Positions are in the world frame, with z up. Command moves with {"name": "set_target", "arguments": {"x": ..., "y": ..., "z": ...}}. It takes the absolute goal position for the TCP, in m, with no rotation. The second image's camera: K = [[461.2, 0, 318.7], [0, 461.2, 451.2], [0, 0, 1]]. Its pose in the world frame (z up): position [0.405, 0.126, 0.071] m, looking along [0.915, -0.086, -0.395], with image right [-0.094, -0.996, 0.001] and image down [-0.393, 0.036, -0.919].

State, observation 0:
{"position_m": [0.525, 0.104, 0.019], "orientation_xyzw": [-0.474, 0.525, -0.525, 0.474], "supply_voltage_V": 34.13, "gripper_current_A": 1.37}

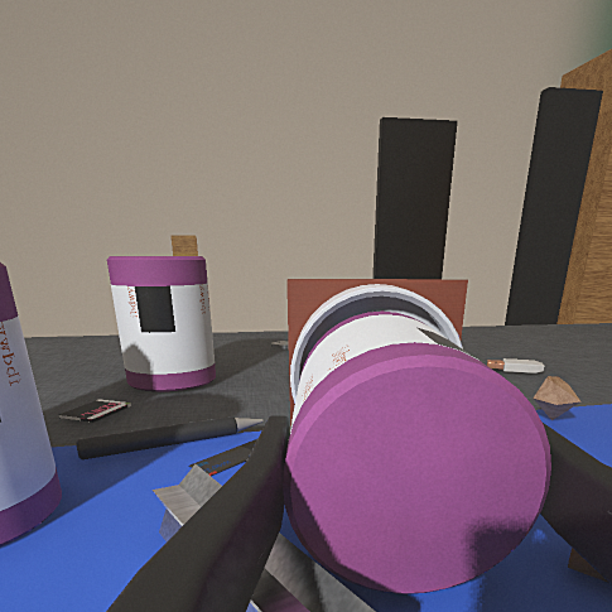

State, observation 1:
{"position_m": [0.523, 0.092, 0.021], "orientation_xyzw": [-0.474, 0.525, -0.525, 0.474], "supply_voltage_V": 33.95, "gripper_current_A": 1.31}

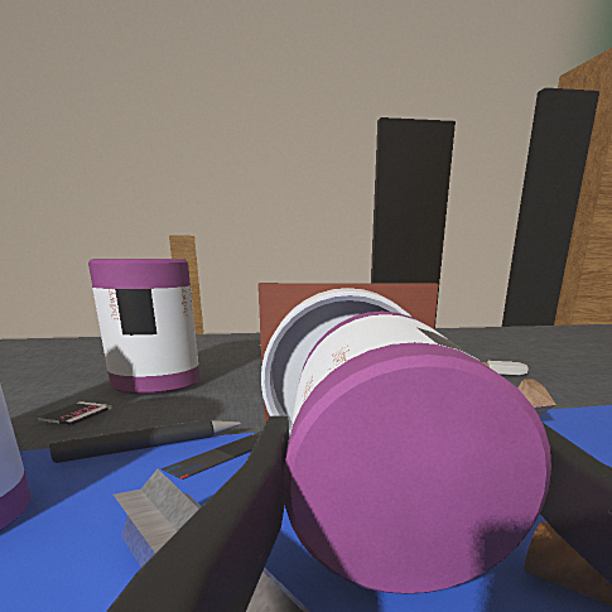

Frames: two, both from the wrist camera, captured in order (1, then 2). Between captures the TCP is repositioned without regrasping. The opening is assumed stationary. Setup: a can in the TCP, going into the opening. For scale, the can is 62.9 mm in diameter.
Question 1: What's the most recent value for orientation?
[-0.474, 0.525, -0.525, 0.474]
